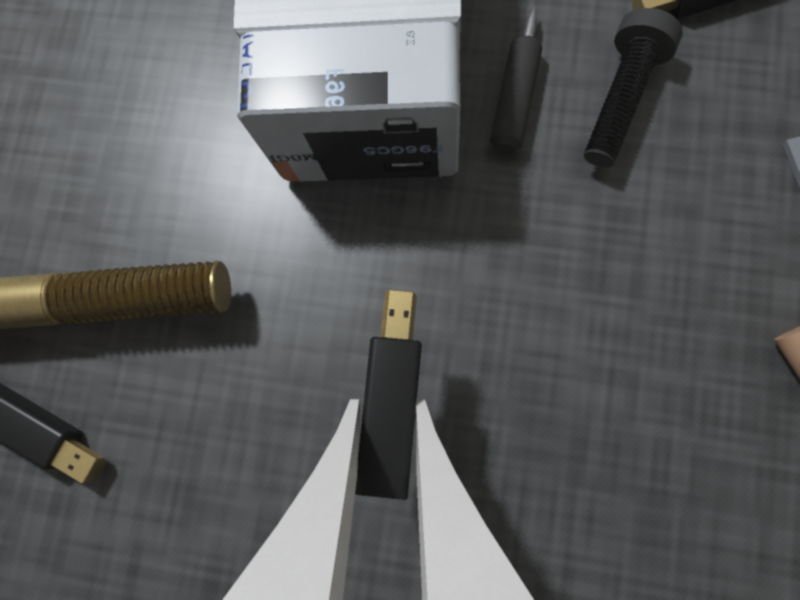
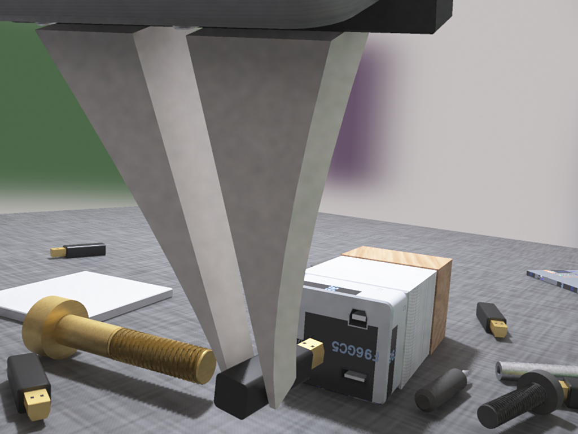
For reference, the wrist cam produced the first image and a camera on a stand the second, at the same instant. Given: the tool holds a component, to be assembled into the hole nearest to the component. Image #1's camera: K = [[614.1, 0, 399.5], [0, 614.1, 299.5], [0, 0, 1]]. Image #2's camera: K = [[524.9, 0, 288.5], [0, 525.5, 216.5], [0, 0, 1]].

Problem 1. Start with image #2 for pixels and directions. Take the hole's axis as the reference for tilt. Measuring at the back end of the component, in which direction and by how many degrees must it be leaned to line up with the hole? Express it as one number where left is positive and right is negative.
-6°
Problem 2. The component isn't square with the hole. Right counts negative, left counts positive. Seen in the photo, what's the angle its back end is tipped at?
6°
